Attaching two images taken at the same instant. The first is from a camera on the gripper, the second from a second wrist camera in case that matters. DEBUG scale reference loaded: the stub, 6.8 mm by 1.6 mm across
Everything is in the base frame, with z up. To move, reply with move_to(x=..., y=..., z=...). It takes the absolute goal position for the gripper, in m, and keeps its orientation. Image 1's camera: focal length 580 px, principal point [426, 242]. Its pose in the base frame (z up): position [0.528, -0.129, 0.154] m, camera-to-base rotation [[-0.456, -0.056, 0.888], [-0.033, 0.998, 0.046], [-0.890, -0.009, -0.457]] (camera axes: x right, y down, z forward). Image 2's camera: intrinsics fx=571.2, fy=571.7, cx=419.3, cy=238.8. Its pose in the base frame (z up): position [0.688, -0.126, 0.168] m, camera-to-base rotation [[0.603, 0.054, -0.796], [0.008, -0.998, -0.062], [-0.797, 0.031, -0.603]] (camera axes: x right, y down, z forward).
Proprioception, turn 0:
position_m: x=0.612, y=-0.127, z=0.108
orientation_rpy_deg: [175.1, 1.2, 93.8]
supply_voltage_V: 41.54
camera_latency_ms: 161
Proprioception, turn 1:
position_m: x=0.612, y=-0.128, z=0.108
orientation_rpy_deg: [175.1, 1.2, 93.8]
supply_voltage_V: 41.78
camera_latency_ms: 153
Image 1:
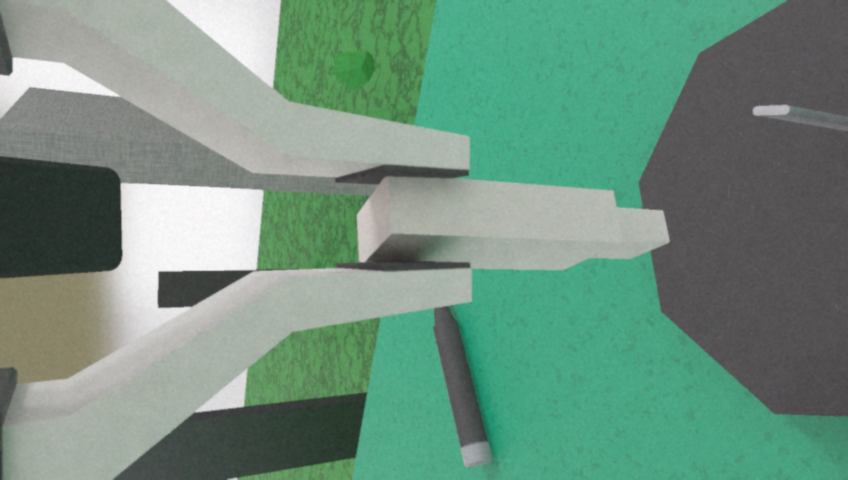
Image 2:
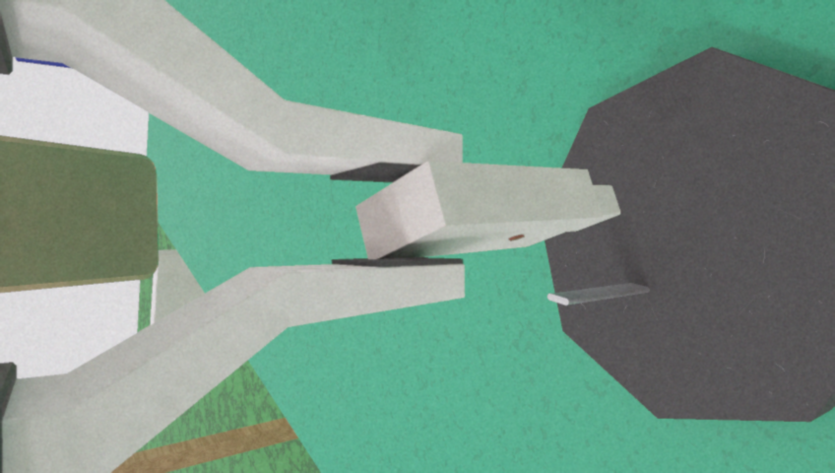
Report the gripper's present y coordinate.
-0.128 m

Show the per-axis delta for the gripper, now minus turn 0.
x=0.000, y=-0.001, z=0.000

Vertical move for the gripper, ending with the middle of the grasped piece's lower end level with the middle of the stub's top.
move_to(x=0.612, y=-0.128, z=0.098)
